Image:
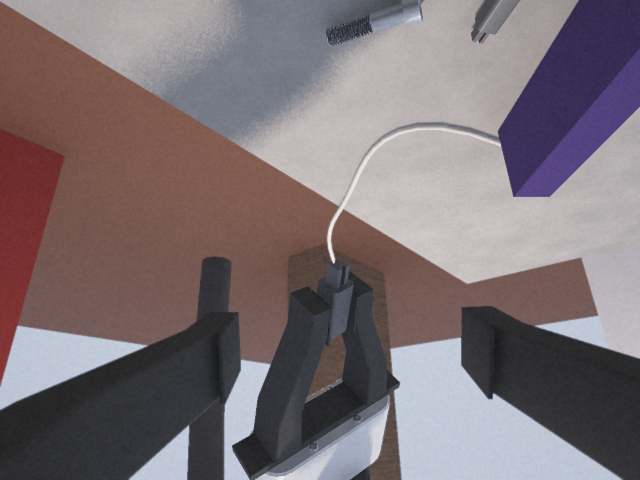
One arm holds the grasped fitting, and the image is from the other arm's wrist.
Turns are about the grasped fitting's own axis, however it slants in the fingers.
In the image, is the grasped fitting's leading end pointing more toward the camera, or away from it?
toward
